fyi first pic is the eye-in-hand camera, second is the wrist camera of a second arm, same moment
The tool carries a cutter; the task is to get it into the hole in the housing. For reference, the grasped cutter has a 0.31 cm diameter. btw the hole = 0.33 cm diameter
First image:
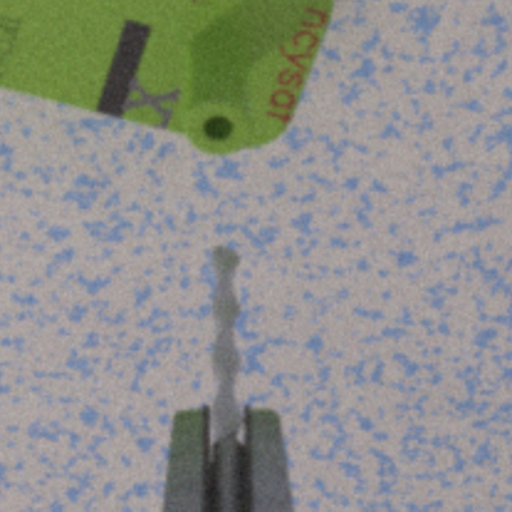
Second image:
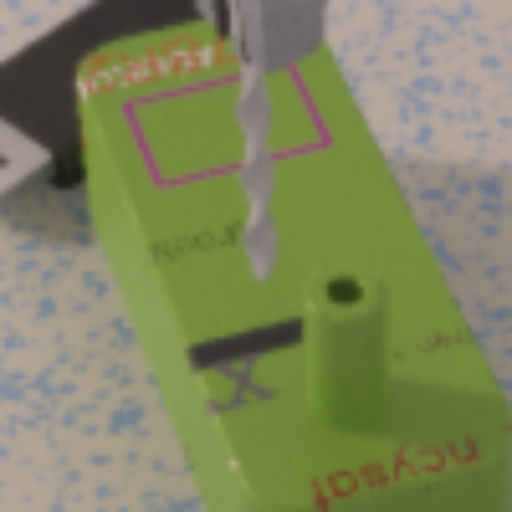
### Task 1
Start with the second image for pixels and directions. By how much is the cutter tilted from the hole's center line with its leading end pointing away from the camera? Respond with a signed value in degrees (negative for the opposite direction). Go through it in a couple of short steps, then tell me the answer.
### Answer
If it were straight, the cutter would be seen about 44° from end-on
It's seen about 44° from end-on
Its rear end leans 44 - 44 = 0°
Answer: 0

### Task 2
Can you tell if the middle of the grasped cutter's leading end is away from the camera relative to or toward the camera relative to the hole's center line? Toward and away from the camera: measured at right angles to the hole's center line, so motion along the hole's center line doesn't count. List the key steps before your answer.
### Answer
The second image: leading end at x=261, y=268, hole at x=345, y=289
The first image: leading end at x=226, y=252, hole at x=218, y=129
Let g be the gap along the axis, d the offset away from the second image's camera, and s the offset to the right in the second image
s ≈ -7.4 mm
In the second image it looks 2.0 mm out along the axis: 0.69 g + 0.72 d + 0.01 s = 2.0
In the first image it looks 13.0 mm out along the axis: 0.57 g - 0.46 d - 0.68 s = 13.0
Solving: g = 9.2 mm, d = -5.9 mm
Answer: toward

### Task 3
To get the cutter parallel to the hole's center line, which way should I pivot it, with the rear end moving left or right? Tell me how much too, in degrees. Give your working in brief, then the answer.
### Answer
Leading end at x=261, y=268
20 mm back along its center line: x=252, y=101
If it were straight, that would be at x=251, y=103
The difference has a component of 0.8 px right
At about 11.89 px/mm, that's 0.8 / 11.89 = 0.1 mm
Its rear end leans asin(0.1 / 20) = 0° that way
Answer: 0°
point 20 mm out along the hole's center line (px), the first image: x=219, y=247
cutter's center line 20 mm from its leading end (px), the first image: x=227, y=387
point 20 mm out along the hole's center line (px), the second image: x=339, y=130
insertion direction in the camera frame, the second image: [0.03, 0.77, 0.64]
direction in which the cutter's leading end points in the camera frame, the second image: [0.03, 0.77, 0.63]
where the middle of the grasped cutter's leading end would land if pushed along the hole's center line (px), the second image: x=265, y=340
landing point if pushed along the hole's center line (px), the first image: x=225, y=199
